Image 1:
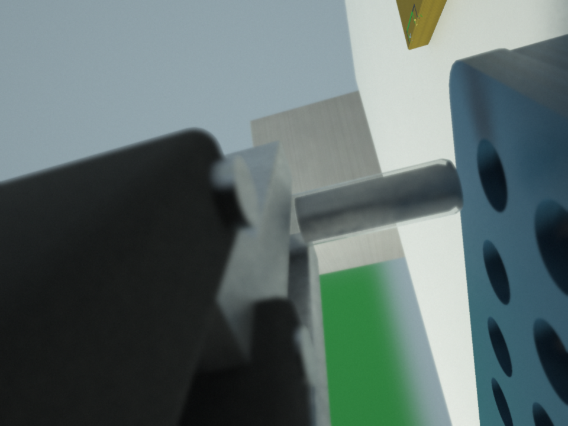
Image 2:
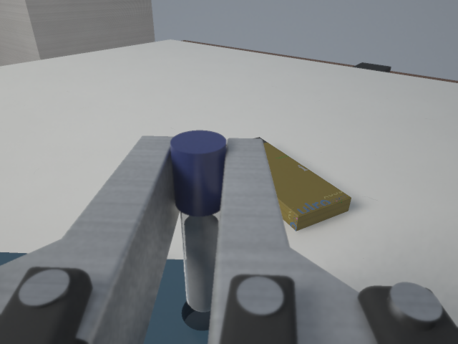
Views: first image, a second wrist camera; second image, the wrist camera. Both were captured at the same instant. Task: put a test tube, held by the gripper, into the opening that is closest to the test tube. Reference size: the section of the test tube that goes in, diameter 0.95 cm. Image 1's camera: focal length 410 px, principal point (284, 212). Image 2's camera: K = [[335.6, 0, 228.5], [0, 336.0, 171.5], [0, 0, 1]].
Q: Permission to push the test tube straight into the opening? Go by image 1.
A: Yes. It's lined up and straight, so slide it straight in.
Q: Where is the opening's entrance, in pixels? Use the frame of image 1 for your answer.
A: (491, 175)
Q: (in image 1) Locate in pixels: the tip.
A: (454, 185)
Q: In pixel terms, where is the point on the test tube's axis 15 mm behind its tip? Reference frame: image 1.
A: (364, 205)
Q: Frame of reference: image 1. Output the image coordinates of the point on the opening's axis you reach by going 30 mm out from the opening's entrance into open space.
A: (314, 216)
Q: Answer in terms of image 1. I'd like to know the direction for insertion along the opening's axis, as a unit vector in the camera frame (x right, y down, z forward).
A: [0.96, -0.23, -0.17]
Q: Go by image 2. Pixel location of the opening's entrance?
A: (203, 310)
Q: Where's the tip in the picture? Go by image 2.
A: (204, 298)
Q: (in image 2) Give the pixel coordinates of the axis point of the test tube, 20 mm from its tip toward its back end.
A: (202, 243)
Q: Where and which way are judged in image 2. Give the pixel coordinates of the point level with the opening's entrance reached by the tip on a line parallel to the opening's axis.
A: (204, 313)
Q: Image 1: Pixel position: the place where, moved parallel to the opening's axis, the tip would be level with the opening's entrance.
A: (493, 175)
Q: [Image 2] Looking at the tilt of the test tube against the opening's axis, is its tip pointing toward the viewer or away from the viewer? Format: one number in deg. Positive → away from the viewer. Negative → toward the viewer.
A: 0
